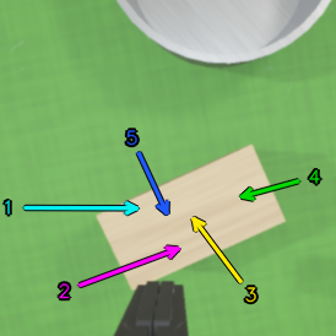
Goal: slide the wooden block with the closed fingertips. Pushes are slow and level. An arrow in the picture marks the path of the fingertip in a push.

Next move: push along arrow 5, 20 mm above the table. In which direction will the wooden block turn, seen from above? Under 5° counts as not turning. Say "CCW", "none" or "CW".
CCW
